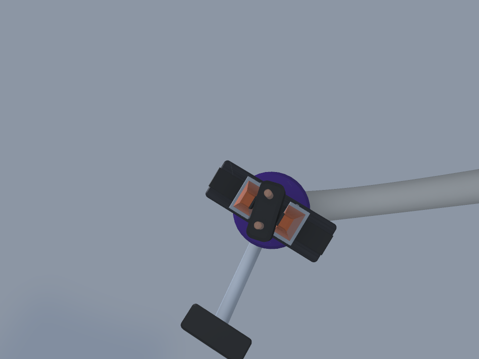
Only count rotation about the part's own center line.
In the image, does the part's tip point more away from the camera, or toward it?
toward
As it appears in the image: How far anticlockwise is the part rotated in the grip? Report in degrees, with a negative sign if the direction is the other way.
14
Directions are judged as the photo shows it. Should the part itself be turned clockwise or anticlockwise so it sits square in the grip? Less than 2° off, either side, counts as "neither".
clockwise
